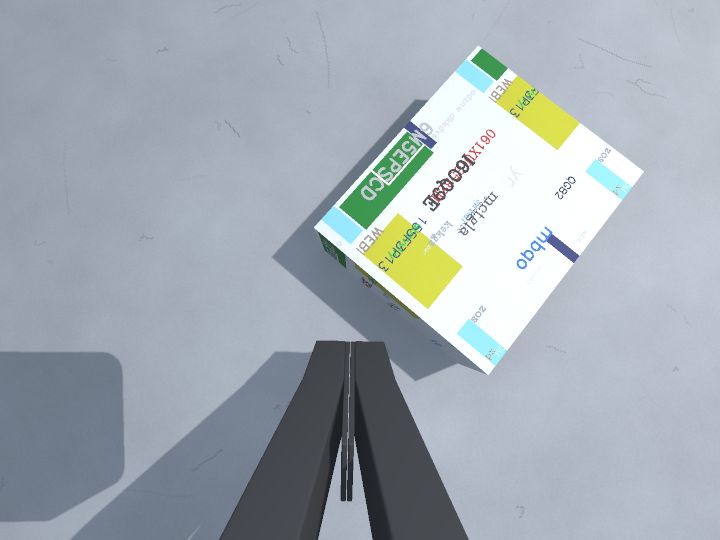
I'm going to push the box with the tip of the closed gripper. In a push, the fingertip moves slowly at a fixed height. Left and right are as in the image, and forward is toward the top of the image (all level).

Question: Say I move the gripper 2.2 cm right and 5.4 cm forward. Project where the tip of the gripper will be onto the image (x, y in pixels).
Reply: [411, 213]

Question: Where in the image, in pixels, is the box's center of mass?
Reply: [467, 213]

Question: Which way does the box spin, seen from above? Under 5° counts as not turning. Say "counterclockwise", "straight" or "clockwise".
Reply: clockwise

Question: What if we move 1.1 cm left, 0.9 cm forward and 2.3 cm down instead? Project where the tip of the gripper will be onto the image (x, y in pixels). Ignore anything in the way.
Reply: [322, 336]

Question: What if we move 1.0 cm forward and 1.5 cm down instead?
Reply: [349, 333]
